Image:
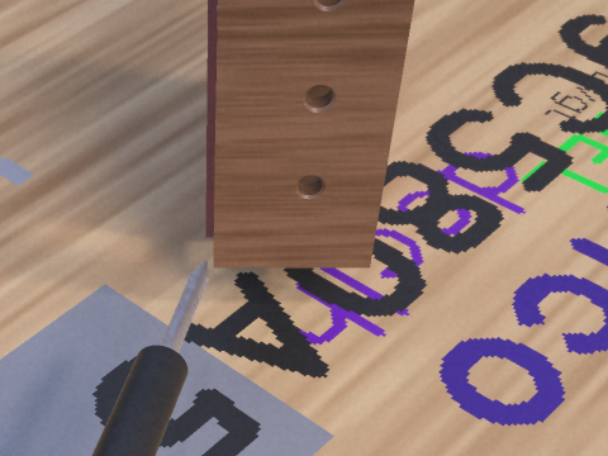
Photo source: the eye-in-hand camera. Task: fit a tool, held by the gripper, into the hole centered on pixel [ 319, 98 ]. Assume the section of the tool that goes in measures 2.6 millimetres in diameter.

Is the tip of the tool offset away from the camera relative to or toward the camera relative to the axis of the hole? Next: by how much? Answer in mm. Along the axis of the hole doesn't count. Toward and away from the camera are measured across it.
away, 14.9 mm
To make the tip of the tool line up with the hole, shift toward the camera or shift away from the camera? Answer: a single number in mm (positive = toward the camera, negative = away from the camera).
14.9
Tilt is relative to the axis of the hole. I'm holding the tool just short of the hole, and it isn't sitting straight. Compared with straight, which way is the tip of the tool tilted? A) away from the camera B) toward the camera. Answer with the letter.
A
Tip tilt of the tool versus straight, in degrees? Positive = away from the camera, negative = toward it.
+7°
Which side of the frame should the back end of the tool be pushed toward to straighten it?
Right
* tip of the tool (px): (206, 261)
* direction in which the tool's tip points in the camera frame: [0.30, -0.68, 0.67]
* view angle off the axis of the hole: 34°
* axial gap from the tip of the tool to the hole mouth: 15.0 mm
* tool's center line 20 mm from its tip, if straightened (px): (204, 366)
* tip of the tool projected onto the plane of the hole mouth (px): (207, 193)
